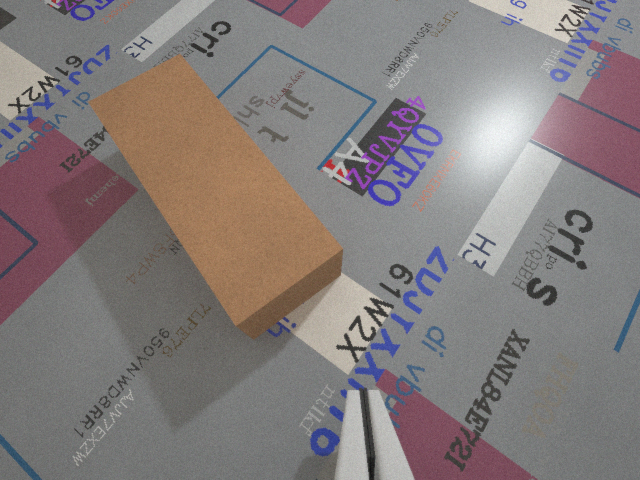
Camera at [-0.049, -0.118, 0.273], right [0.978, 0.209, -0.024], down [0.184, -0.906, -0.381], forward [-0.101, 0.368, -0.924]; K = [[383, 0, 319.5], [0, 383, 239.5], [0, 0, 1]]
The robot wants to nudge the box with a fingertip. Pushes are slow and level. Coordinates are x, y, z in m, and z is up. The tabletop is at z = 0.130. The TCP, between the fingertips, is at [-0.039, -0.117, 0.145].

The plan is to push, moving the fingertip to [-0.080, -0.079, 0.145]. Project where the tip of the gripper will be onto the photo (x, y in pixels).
[264, 259]

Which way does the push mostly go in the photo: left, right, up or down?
up

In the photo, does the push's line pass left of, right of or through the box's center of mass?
Through it

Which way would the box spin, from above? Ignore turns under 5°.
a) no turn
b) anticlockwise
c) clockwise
a

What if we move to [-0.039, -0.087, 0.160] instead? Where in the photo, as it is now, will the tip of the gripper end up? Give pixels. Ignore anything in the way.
[383, 296]
